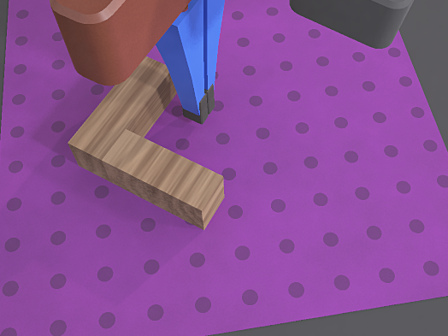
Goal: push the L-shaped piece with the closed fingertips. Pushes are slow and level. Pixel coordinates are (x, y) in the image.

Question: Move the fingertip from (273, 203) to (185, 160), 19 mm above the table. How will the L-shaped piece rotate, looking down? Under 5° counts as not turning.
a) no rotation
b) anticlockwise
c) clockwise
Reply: a
